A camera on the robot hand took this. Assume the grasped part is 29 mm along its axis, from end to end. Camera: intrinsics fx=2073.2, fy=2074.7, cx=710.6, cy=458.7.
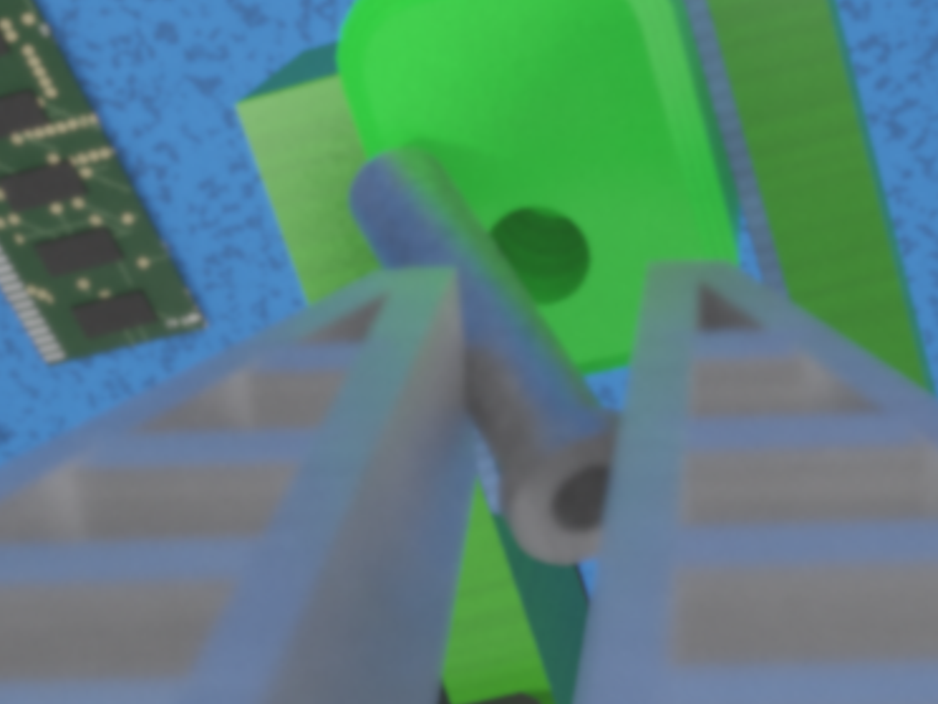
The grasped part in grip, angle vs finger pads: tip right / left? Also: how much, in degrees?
Left, 25°
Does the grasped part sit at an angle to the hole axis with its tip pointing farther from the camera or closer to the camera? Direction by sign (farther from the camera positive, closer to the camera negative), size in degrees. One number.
-3
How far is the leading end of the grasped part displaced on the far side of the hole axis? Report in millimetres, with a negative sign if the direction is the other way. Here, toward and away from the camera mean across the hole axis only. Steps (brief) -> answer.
Tip at [398, 192], hole at [537, 256]
Gap along the axis ≈ 1.6 mm
Pushed straight in, it lands at [402, 182]
Its miss has a component of 27.8 px closer to the camera
Scale that way ≈ 15.55 px/mm
Offset = 27.8 / 15.55 = 1.8 mm
So: -1.8
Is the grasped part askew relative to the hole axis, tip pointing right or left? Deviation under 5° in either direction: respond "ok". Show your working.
Tip at [398, 192]
20 mm back along its center line: [523, 391]
If it were straight, that would be at [338, 338]
The difference has a component of 192.1 px right
At about 19.92 px/mm, that's 192.1 / 19.92 = 9.6 mm
Its back end leans asin(9.6 / 20) = 29° that way, so its tip points left
So: Left
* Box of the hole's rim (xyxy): [483, 206, 590, 305]
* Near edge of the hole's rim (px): [553, 209]
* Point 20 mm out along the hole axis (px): [501, 407]
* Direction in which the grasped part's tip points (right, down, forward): [-0.42, -0.60, 0.68]
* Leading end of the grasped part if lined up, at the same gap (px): [534, 267]
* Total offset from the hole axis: 9.0 mm
